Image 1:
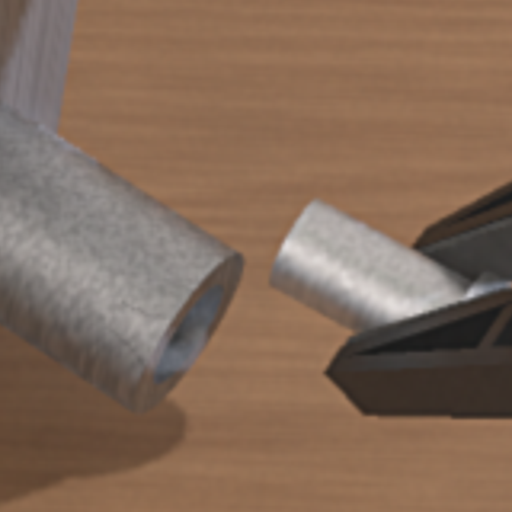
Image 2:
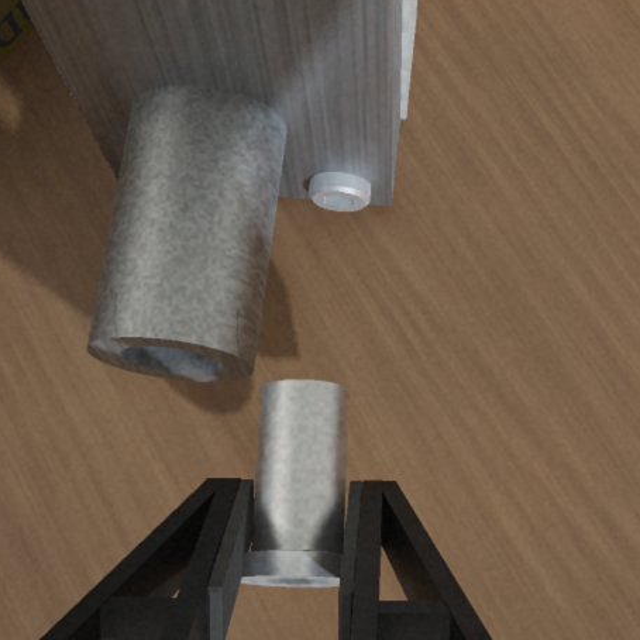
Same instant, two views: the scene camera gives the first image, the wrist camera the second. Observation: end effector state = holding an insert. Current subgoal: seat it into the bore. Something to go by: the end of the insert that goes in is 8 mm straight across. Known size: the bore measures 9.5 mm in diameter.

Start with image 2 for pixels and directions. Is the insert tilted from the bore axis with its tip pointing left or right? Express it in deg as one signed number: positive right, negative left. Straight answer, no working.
-4.2
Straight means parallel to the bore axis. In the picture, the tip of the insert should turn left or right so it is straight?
right
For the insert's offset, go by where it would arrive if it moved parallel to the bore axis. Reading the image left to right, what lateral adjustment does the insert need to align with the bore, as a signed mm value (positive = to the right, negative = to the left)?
-12.4 mm
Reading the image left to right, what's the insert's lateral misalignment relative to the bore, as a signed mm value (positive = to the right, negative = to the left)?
+12.4 mm
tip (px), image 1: [294, 242]
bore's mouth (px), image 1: [188, 334]
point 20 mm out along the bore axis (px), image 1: [397, 471]
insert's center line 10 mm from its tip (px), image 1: [402, 301]
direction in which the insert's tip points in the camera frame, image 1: [-0.83, -0.50, 0.24]
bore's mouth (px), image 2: [171, 360]
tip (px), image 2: [304, 390]
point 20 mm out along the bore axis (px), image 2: [134, 586]
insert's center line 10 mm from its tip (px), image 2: [299, 501]
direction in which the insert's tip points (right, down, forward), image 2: [0.01, -0.93, 0.36]
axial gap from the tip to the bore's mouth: 1.6 mm
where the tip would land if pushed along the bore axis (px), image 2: [306, 372]
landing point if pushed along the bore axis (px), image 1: [277, 231]
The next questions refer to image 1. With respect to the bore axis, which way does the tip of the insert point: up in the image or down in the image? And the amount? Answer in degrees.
down, 3.8°
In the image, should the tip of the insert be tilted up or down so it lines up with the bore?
up
